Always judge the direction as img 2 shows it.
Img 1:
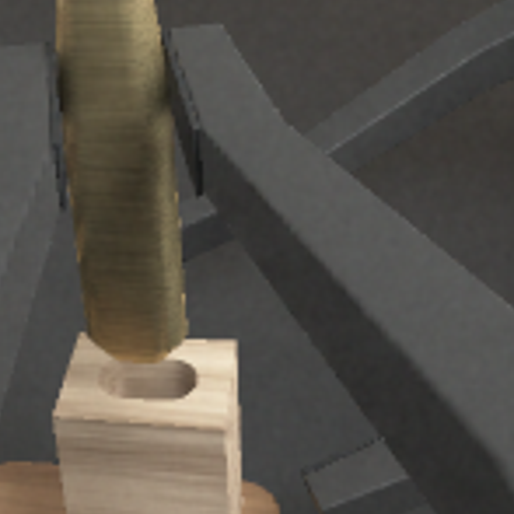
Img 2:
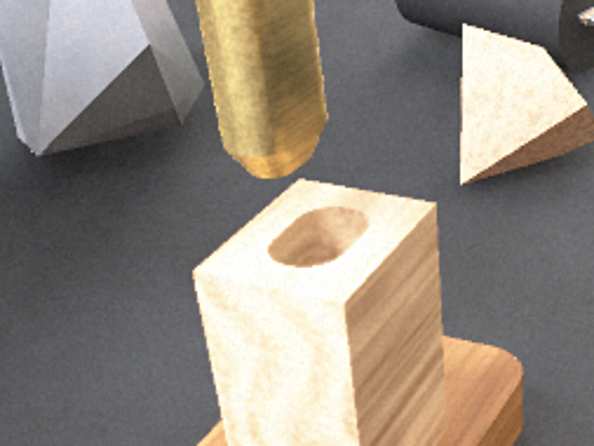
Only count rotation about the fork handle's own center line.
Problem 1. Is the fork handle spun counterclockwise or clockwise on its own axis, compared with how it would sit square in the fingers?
clockwise
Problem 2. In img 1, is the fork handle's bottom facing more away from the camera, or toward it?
away
